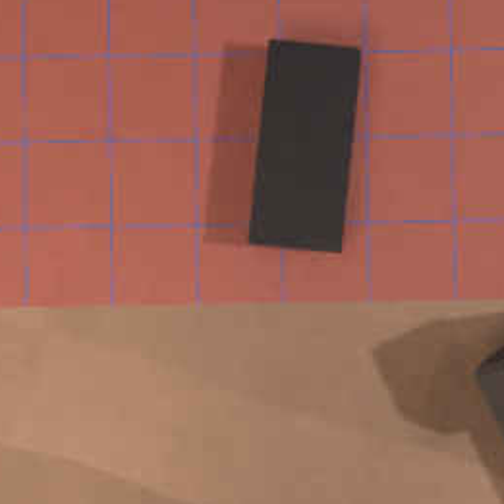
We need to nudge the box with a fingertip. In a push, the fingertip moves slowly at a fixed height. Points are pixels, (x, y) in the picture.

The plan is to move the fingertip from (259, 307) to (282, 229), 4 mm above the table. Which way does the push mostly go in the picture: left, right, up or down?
up

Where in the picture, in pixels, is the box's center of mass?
(306, 148)

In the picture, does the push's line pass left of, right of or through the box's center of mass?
Through it

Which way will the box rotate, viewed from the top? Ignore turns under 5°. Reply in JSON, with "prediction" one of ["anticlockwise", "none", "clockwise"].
{"prediction": "none"}
